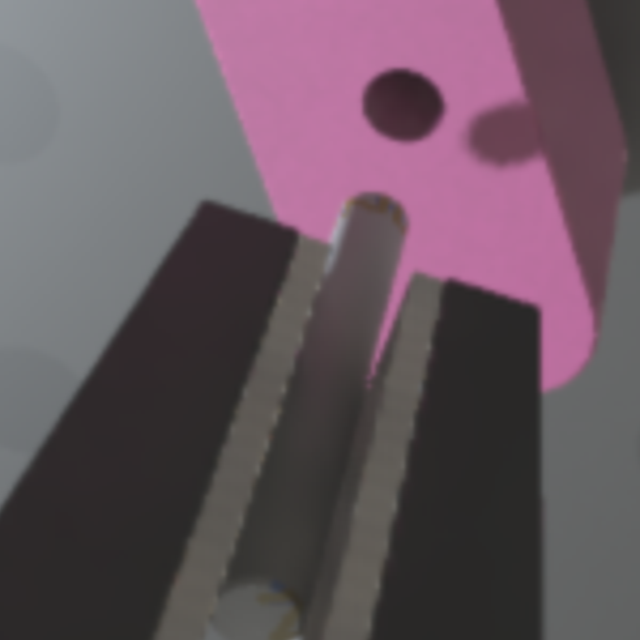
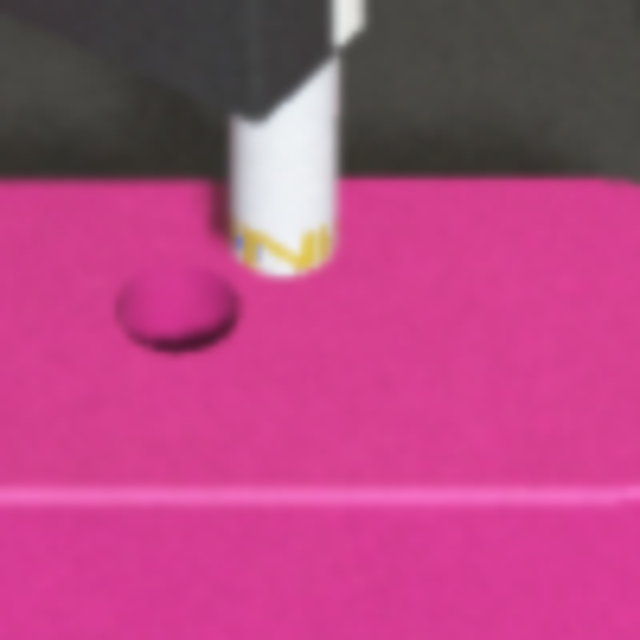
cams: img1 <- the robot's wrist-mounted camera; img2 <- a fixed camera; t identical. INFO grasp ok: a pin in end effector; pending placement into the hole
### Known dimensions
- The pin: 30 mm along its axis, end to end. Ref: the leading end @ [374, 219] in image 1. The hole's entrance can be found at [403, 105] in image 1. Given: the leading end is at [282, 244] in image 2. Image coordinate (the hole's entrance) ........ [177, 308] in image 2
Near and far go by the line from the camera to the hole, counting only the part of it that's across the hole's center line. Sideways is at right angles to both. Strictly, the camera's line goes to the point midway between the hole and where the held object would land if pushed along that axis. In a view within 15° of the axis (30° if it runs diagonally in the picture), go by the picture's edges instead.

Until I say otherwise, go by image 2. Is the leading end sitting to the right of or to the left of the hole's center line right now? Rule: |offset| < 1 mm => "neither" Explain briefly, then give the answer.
Leading end at [282, 244], hole at [177, 308]
Gap along the axis ≈ 5.5 mm
Pushed straight in, it lands at [282, 342]
Its miss has a component of 104.4 px right
Scale that way ≈ 25.03 px/mm
Offset = 104.4 / 25.03 = 4.2 mm
=> right
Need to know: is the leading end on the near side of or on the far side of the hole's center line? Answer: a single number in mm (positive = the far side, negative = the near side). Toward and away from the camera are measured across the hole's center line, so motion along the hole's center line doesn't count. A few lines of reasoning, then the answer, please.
Image 2: leading end at [282, 244], hole at [177, 308]
Image 1: leading end at [374, 219], hole at [403, 105]
Let g be the gap along the axis, d the offset away from image 2's camera, and s the offset to the right in image 2
s ≈ 4.2 mm
In image 2 it looks 2.5 mm out along the axis: 0.7 g + 0.71 d - 0.01 s = 2.5
In image 1 it looks 6.7 mm out along the axis: 0.53 g - 0.5 d + 0.69 s = 6.7
Solving: g = 5.5 mm, d = -1.8 mm
=> -1.8
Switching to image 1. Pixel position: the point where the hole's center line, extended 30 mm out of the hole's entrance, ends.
[266, 443]
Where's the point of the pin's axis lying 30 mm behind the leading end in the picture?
[257, 614]
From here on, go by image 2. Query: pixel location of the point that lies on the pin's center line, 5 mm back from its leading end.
[283, 147]
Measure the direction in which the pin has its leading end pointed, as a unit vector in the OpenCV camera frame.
[0.05, 0.76, 0.65]
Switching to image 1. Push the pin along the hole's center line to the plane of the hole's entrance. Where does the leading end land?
[393, 170]
